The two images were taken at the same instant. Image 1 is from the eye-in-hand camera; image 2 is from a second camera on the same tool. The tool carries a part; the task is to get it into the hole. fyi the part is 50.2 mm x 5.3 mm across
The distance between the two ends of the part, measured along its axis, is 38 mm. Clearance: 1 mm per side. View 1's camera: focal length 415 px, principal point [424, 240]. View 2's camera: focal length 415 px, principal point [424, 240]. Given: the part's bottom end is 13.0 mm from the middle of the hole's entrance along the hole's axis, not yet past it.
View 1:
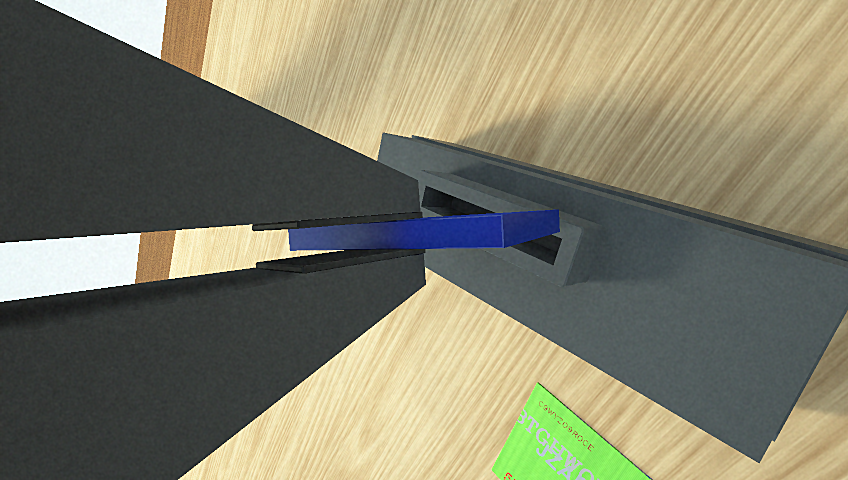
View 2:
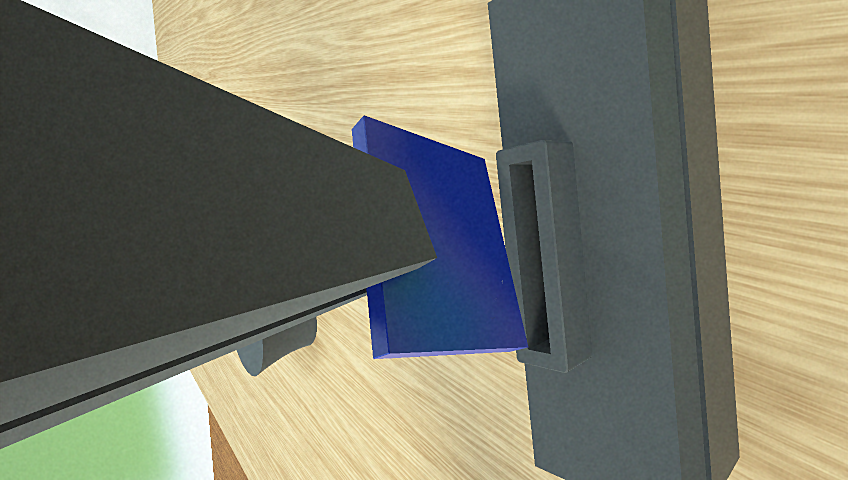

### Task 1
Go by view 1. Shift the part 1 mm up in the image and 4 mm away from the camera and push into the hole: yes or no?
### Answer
No. Tilt the part's tail end 2.8° up in the image and 14.7° away from the camera, pivoting on its leading end. Twist it 20.7° clockwise, as seen from its tail end. Then make that move, and push it straight in.

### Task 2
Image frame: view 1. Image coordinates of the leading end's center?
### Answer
[464, 225]

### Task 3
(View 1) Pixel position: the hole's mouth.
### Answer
[481, 220]

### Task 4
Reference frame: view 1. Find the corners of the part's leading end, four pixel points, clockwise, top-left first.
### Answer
[387, 219], [559, 209], [560, 231], [389, 237]

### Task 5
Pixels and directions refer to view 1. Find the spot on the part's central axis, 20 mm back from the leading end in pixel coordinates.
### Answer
[425, 229]

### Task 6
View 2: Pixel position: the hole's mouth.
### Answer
[529, 258]

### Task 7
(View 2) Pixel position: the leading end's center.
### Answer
[497, 248]

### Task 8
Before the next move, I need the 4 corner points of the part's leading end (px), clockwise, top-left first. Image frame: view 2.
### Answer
[471, 168], [485, 158], [528, 347], [510, 351]

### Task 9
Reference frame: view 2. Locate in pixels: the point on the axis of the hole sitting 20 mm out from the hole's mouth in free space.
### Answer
[481, 271]

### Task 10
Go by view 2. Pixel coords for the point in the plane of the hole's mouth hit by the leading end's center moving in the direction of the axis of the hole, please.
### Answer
[527, 241]

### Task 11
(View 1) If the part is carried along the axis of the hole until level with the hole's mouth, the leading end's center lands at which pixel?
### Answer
[493, 224]
